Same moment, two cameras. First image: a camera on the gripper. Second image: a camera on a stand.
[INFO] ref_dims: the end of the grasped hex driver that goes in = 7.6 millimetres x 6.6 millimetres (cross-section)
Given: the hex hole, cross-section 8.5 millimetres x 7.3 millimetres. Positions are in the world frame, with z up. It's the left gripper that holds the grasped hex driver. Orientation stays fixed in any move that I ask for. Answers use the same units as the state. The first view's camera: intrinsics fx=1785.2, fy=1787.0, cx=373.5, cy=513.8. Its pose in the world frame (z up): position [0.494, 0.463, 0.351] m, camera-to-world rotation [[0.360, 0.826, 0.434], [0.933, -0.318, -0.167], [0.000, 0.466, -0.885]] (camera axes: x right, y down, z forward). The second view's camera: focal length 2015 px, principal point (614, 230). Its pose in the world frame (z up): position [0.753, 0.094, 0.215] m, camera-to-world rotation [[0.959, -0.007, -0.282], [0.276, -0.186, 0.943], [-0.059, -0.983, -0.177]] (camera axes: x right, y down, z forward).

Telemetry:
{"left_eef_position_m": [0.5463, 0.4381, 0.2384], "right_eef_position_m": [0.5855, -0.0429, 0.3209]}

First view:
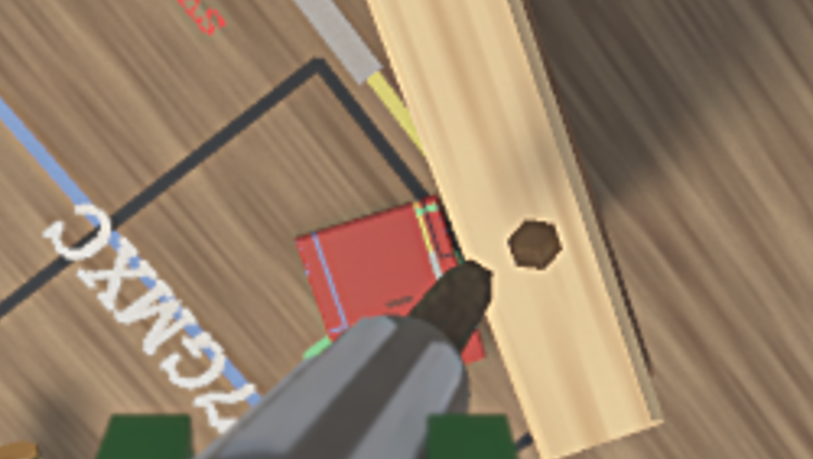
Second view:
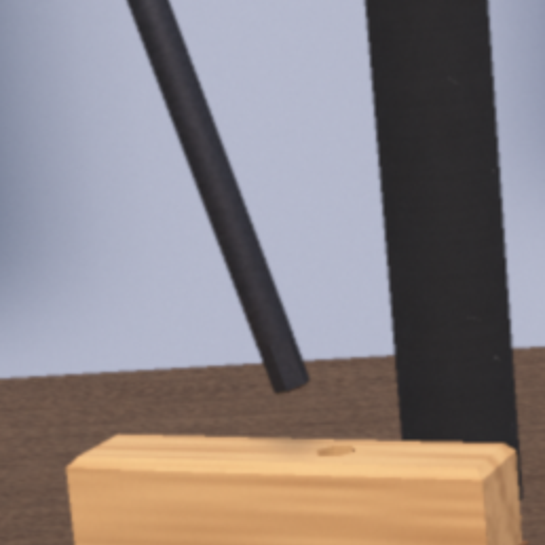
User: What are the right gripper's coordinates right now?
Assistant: [0.5855, -0.0429, 0.3209]
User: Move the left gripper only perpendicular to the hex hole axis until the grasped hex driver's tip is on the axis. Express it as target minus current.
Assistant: [0.0033, 0.0097, 0.0000]
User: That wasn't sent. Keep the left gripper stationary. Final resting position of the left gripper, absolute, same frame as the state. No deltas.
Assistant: [0.5463, 0.4381, 0.2384]
